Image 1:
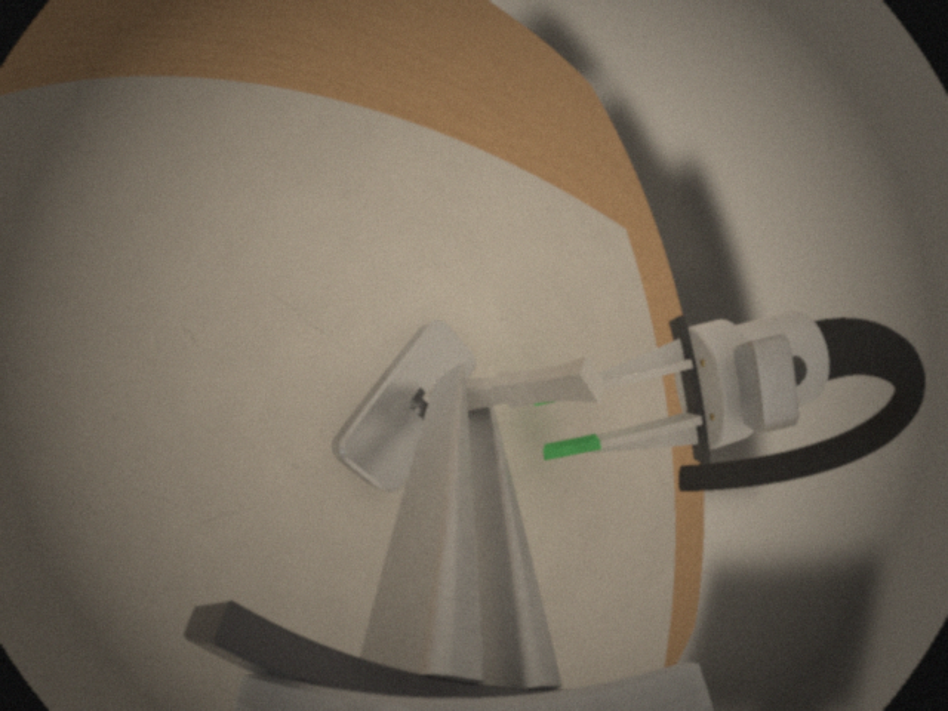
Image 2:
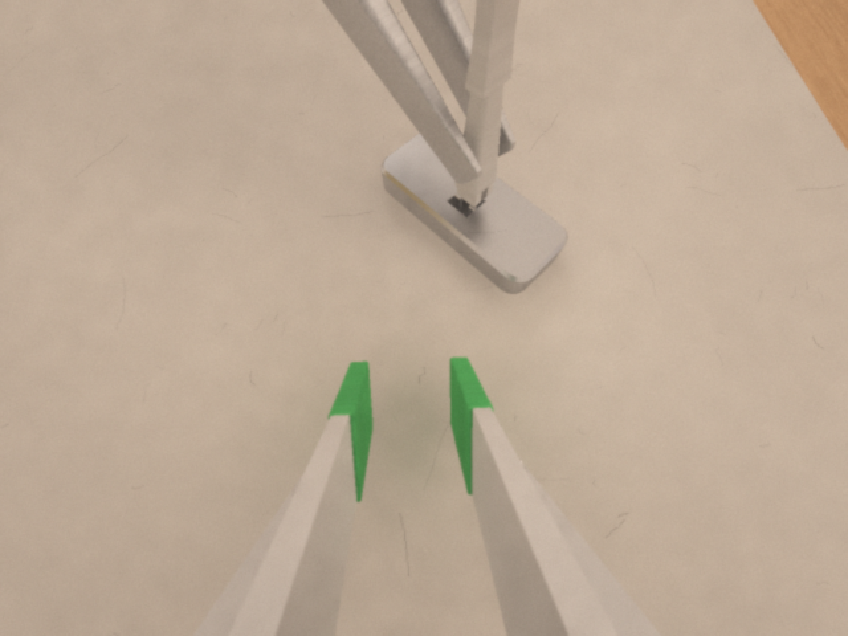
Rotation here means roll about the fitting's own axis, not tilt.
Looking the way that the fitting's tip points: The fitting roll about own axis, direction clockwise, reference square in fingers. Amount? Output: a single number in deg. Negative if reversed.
0
